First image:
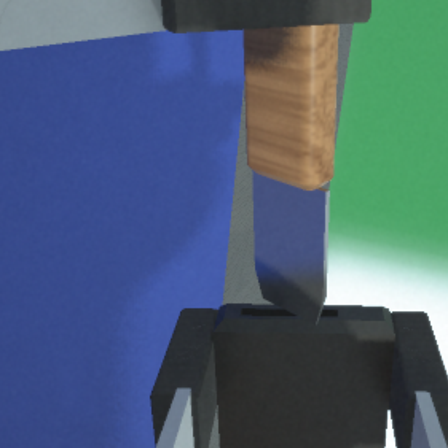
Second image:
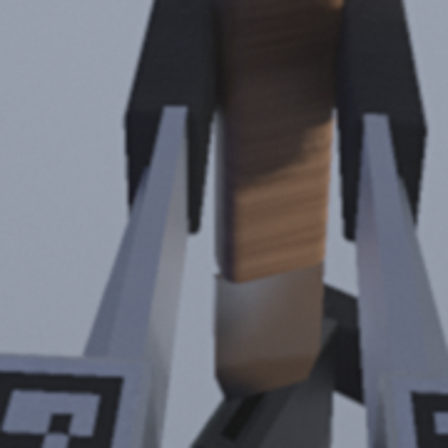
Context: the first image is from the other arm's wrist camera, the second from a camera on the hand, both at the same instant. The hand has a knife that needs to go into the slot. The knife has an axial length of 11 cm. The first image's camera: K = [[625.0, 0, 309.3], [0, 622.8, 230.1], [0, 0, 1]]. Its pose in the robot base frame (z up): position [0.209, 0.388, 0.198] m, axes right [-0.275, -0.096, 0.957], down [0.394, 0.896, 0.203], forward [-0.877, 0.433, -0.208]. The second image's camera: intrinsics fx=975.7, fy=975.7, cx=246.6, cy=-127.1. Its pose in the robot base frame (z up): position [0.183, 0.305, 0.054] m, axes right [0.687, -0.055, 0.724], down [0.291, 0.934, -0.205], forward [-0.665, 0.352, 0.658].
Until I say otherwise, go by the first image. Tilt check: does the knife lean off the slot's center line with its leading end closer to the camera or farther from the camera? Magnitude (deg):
1° farther
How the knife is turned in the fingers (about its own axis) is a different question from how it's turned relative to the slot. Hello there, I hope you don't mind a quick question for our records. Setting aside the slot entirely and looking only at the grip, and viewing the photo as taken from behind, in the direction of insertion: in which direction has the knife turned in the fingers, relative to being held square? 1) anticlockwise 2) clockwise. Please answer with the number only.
1
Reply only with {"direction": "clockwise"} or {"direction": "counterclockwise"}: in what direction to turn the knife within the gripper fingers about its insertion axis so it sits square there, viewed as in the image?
{"direction": "clockwise"}
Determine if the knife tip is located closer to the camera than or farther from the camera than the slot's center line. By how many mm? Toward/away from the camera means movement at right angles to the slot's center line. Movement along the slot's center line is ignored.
2 mm closer
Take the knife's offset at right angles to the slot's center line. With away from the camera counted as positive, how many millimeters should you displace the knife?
2 mm
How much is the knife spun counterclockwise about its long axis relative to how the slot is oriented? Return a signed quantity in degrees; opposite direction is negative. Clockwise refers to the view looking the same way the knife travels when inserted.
-41
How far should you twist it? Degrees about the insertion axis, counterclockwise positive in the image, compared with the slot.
+41
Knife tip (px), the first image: (289, 310)
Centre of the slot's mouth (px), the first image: (289, 312)
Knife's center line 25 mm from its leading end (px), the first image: (289, 218)
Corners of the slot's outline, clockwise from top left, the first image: (241, 308), (337, 309), (338, 316), (240, 315)
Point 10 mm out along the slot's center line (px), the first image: (289, 277)
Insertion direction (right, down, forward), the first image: [-0.02, 0.91, 0.41]
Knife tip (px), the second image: (266, 389)
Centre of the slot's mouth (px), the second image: (257, 391)
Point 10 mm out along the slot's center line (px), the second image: (257, 356)
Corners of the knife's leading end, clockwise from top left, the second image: (225, 400), (305, 376), (306, 379), (226, 402)
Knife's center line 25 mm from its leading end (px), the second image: (269, 299)
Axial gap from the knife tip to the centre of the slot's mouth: 2 mm
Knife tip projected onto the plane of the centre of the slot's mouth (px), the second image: (266, 395)
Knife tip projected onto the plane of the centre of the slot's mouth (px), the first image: (289, 316)
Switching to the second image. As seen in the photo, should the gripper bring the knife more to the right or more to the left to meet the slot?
It should bring it more to the left.
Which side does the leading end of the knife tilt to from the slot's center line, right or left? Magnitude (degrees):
1° left
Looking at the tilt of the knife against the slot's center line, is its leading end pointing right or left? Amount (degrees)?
1° left
